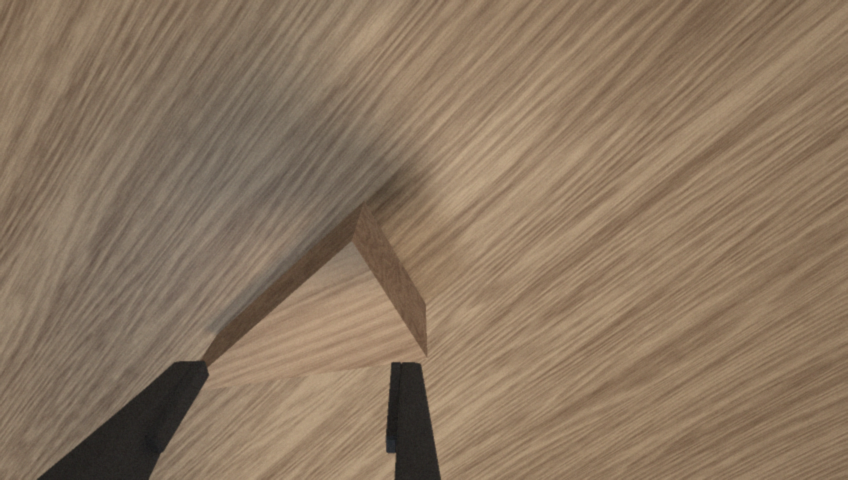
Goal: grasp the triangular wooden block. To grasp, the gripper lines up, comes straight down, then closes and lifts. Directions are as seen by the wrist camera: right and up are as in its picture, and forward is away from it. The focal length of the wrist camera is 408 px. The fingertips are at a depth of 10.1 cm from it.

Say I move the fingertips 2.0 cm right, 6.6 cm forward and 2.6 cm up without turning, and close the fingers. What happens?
A finger hits the triangular wooden block on the way in.

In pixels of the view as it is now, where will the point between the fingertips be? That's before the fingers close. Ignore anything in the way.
(397, 252)

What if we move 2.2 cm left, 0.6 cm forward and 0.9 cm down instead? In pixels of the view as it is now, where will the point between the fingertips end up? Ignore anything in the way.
(225, 396)

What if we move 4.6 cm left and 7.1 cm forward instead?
(242, 315)

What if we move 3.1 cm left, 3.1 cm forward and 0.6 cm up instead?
(235, 319)

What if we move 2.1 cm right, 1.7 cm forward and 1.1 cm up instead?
(389, 312)
